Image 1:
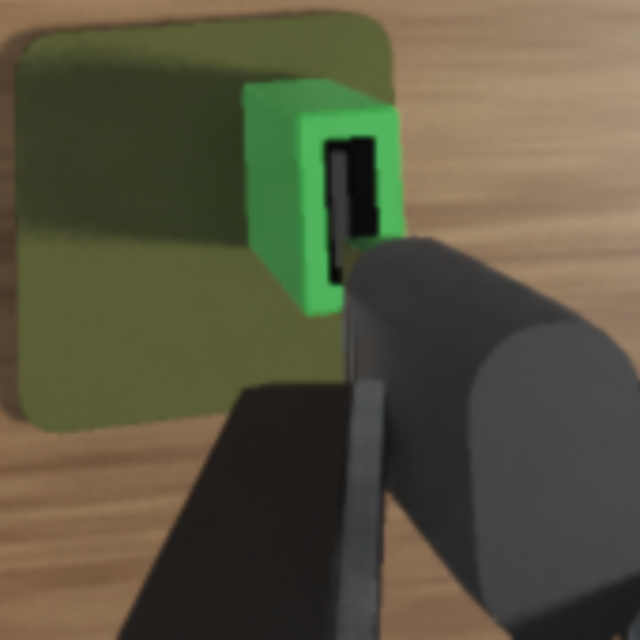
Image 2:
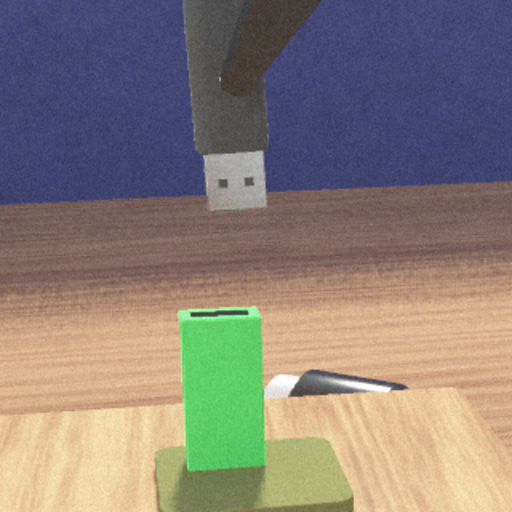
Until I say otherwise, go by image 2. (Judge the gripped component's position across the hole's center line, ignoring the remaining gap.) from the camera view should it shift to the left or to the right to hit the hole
to the left

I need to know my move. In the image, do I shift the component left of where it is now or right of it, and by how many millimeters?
Left of it, 4.5 mm

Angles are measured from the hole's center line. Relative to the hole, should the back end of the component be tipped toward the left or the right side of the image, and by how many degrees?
Toward the right side, 3 degrees

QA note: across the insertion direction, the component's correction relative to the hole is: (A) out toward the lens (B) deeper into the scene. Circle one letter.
B

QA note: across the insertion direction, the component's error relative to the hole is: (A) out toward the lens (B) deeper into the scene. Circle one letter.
A

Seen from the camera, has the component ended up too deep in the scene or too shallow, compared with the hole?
Too shallow
